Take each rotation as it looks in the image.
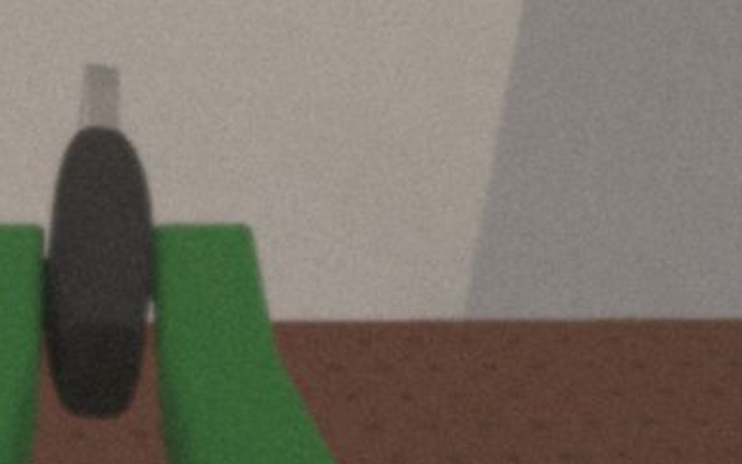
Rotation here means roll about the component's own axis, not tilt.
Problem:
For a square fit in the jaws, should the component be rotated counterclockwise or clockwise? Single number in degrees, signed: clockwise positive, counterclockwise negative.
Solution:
-6
